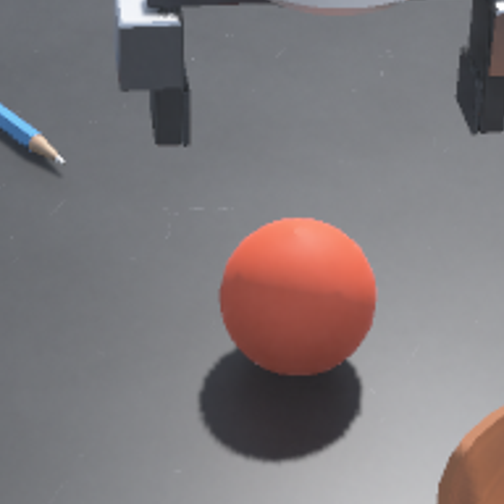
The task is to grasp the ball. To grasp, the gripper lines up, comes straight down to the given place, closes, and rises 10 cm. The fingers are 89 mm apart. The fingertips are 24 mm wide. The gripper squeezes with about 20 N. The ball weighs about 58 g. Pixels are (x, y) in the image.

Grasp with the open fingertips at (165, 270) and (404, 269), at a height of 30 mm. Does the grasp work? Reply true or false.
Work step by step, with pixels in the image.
Way in: clear.
The fingers overlap it by 27 mm from their tips.
Width at the pads: 55 mm
Once gripped, the pads press on it about 15° from head-on.
Weight: about 58 g
Center of mass: (297, 297), 15 mm horizontally from the middle of where it's gripped
The pads can hold that.
Answer: true
